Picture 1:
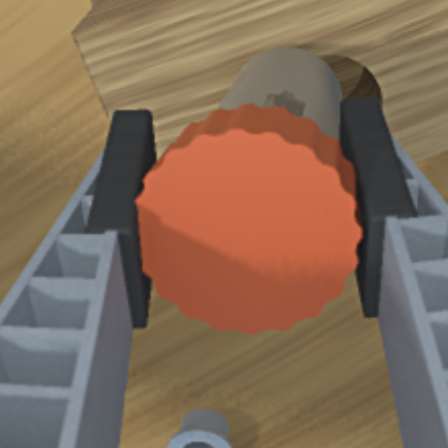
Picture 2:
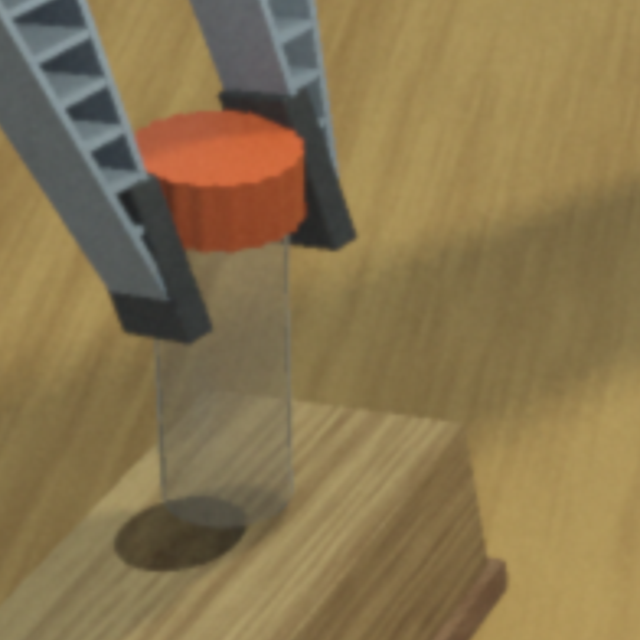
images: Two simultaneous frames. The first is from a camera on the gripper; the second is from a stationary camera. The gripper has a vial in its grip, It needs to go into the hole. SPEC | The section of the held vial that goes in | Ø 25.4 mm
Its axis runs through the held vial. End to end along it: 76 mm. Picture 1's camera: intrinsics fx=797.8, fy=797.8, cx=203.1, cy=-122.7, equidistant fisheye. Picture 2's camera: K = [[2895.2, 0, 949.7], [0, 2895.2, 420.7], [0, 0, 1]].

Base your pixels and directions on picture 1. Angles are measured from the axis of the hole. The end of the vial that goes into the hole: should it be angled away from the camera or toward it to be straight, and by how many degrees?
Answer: Toward the camera, 7°
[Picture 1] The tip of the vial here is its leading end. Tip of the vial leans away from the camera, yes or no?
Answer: Yes
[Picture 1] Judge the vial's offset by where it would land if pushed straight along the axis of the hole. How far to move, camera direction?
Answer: 5.4 mm away from the camera.
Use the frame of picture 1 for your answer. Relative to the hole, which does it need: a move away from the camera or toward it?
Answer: away
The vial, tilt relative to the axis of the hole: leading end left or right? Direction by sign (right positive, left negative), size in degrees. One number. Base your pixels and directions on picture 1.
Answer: 5
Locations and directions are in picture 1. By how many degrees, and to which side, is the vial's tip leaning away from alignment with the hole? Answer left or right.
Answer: 5 degrees, right
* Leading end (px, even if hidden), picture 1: [286, 100]
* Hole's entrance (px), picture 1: [328, 107]
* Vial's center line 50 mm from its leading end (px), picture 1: [264, 173]
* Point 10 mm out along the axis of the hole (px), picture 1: [332, 122]
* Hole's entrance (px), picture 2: [180, 533]
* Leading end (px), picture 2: [227, 495]
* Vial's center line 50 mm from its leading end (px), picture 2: [220, 273]
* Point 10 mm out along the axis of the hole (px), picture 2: [171, 491]
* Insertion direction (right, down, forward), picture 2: [0.05, 0.84, 0.54]
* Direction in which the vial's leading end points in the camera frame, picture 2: [-0.10, 0.85, 0.52]
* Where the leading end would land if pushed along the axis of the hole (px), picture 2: [232, 514]
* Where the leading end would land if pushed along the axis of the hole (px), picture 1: [286, 93]
